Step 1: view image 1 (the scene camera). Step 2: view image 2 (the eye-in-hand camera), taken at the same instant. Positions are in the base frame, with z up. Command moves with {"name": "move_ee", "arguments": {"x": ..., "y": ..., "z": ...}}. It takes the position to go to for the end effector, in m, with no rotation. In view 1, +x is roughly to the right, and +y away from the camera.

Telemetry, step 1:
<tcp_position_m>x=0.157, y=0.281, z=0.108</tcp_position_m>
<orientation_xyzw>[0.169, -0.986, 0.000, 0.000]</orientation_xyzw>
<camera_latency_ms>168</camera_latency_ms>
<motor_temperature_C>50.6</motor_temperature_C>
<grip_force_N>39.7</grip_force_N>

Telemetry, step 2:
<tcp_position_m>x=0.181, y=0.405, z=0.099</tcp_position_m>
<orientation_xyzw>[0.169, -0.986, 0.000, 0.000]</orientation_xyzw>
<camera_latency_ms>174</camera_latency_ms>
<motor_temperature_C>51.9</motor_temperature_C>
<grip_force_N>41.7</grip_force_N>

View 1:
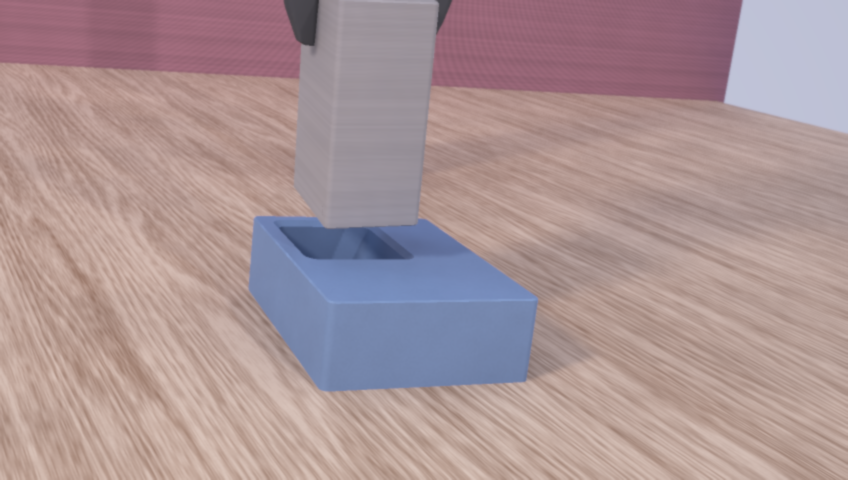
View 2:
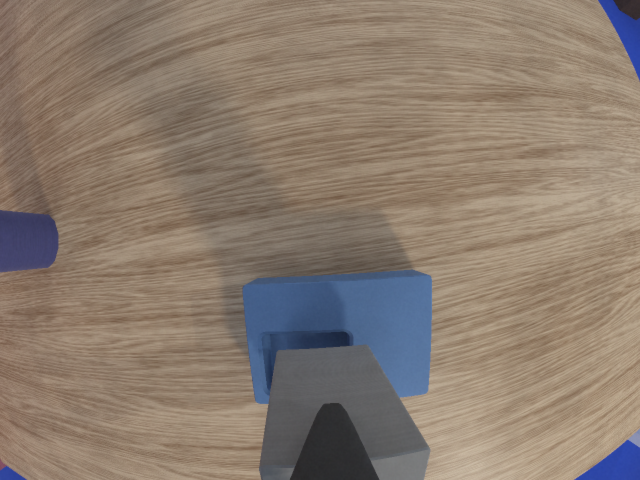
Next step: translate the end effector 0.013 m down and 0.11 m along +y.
{"name": "move_ee", "arguments": {"x": 0.181, "y": 0.515, "z": 0.086}}
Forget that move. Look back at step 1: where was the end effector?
x=0.157, y=0.281, z=0.108
